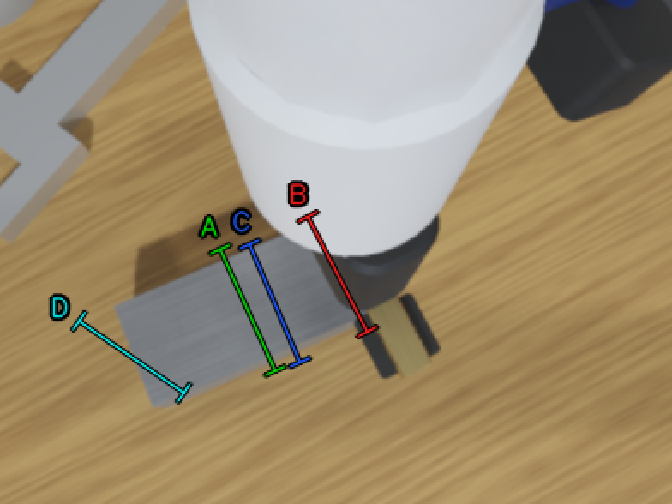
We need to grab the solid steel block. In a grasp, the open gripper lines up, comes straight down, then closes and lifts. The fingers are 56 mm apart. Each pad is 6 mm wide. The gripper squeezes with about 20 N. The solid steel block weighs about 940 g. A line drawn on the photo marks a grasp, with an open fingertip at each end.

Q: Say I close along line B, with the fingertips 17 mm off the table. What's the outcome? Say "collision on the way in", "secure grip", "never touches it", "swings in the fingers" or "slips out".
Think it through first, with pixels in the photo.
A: Open fingertips: (307, 216) and (367, 331)
Way in: clear.
The fingers overlap it by 10 mm from their tips.
Width at the pads: 44 mm
Once gripped, the pads press on it head-on.
Weight: about 940 g
Center of mass: (250, 312), 41 mm horizontally from the middle of where it's gripped
That's more twist than the pads can resist.
Answer: swings in the fingers
